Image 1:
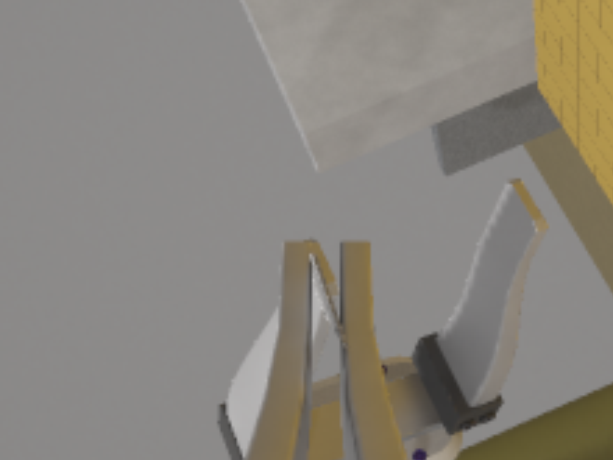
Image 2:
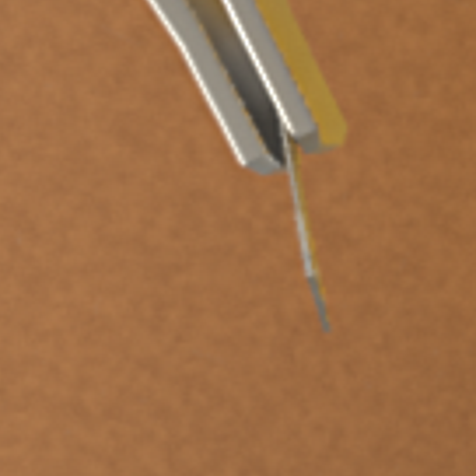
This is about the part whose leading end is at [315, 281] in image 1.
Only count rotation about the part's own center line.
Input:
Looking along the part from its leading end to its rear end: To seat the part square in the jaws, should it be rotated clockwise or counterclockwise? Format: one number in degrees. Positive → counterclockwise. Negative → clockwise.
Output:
20

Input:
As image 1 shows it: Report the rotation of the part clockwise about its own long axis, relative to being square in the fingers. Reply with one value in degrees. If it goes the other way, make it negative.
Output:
-20

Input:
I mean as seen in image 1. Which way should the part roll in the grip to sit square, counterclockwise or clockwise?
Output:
Clockwise
